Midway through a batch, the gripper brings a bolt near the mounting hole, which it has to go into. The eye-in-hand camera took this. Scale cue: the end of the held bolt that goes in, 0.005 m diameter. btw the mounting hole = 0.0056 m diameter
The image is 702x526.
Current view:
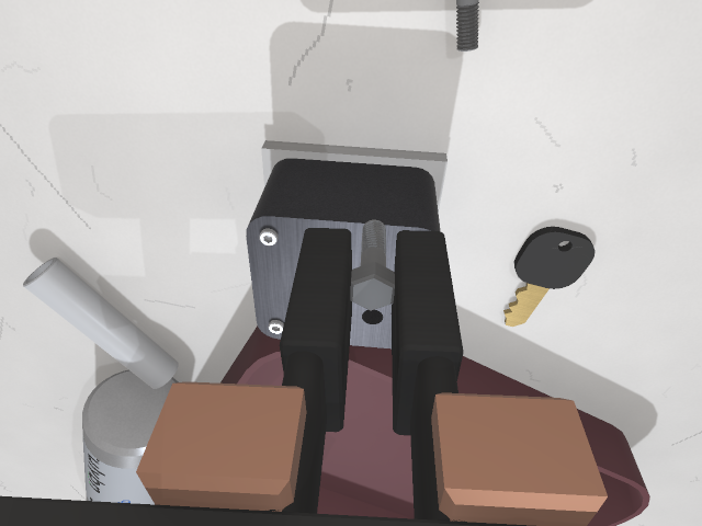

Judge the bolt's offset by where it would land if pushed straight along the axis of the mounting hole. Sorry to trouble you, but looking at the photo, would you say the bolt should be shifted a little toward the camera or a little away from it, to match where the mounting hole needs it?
away
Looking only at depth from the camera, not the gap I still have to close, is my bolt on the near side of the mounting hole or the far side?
It's on the near side.
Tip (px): (374, 228)
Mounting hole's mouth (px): (372, 317)
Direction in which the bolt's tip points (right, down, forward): [0.06, -0.64, 0.77]
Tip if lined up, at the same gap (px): (371, 334)
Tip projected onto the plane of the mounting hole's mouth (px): (375, 212)
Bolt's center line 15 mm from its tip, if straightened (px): (371, 275)
